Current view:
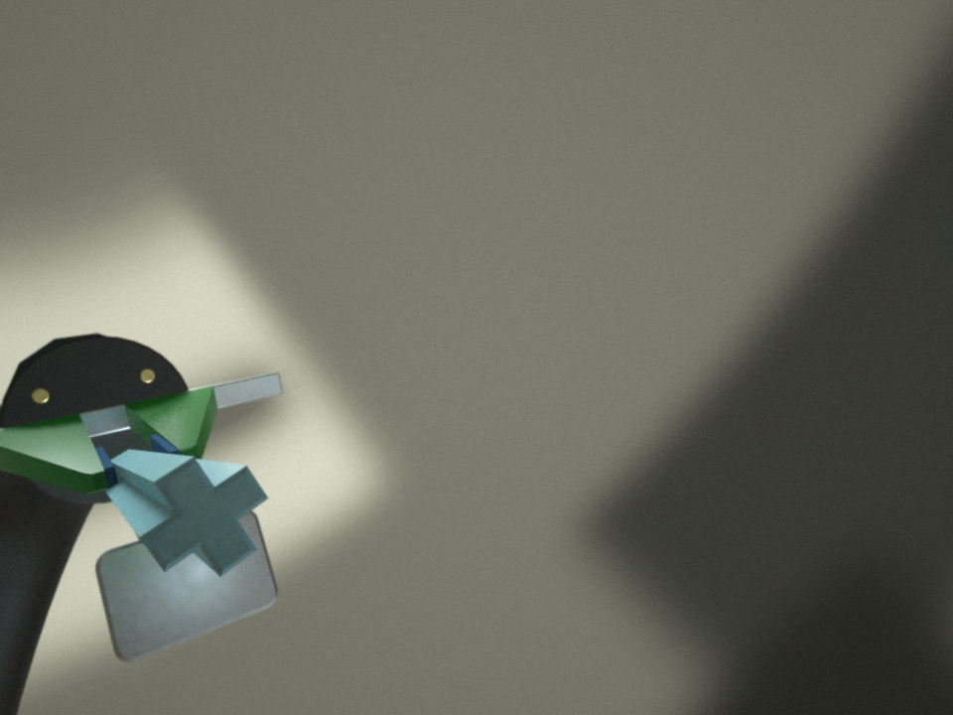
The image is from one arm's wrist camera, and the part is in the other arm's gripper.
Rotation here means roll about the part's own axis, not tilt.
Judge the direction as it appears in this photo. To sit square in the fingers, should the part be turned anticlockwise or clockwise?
clockwise
